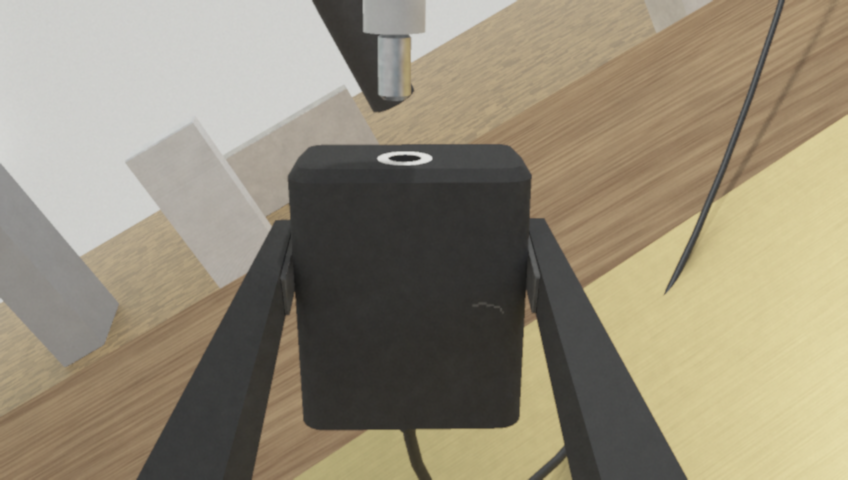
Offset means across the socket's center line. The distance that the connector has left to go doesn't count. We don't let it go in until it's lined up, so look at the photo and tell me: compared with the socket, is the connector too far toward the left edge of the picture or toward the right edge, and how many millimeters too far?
Toward the left edge, 1.6 mm
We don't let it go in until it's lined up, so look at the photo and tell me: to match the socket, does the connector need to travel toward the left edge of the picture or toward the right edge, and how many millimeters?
Toward the right edge, 1.6 mm
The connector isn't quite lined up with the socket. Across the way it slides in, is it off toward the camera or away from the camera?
toward
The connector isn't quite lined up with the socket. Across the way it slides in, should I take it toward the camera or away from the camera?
away
